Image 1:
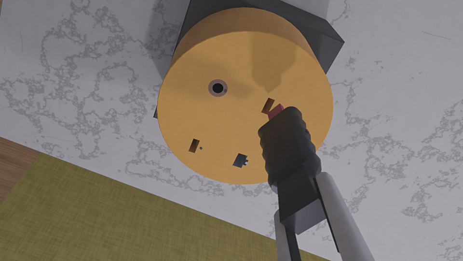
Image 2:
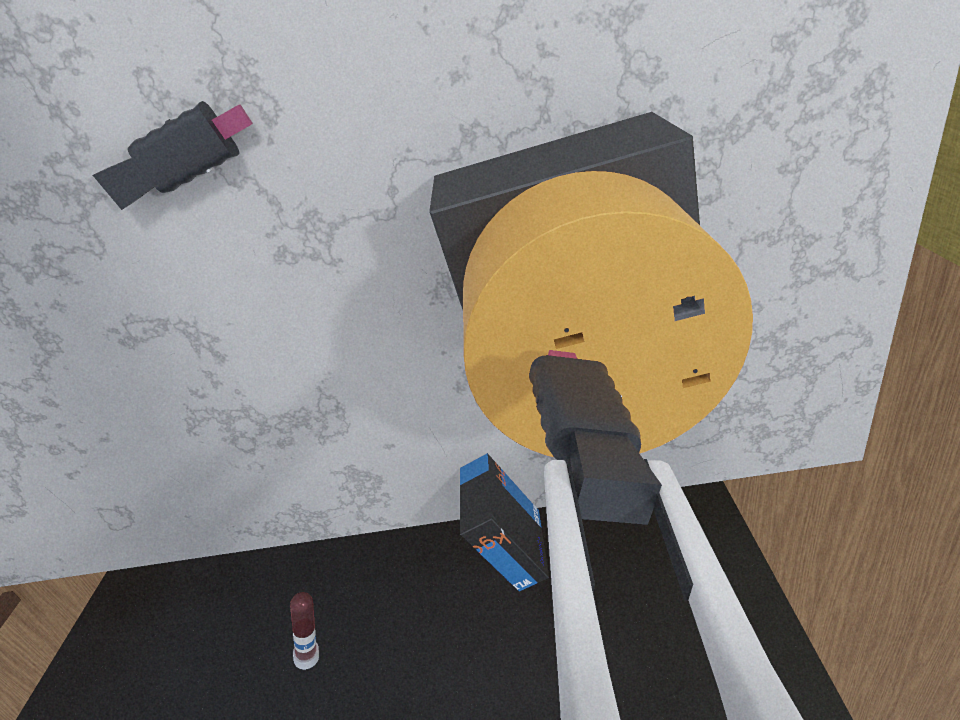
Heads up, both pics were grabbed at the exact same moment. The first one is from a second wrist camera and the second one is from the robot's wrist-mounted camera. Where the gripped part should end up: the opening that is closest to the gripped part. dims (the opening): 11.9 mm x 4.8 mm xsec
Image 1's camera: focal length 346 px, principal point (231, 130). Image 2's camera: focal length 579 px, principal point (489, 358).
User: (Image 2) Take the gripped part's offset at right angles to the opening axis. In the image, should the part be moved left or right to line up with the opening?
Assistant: Right
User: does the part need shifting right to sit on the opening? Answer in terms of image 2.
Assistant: yes
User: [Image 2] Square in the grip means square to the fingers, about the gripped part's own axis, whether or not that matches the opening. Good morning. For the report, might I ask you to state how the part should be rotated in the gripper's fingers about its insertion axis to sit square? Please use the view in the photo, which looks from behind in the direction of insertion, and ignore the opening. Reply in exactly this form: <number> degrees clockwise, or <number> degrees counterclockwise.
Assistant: 8 degrees counterclockwise
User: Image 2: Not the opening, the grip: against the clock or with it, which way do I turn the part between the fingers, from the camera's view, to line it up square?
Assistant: against
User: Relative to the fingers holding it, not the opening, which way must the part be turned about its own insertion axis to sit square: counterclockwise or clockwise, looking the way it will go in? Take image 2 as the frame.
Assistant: Counterclockwise
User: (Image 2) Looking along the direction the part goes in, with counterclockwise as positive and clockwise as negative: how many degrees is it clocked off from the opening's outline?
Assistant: -25°
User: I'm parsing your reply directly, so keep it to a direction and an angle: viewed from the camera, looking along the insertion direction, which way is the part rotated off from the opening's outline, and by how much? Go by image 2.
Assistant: clockwise 25°
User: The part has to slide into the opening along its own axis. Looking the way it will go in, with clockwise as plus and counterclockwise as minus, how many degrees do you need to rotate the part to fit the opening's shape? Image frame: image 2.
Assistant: -25°
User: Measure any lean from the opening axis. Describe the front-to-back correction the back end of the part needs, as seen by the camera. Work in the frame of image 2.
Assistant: Leaning away from the camera
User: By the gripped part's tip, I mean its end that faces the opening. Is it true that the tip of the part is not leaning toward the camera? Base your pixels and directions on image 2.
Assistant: Yes
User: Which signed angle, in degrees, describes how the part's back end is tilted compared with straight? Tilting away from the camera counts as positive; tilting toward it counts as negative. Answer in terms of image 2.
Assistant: -5°
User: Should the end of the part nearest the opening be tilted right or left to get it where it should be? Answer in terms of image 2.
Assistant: right
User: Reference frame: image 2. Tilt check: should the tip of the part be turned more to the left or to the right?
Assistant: right
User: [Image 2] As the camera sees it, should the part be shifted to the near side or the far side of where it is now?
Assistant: the far side
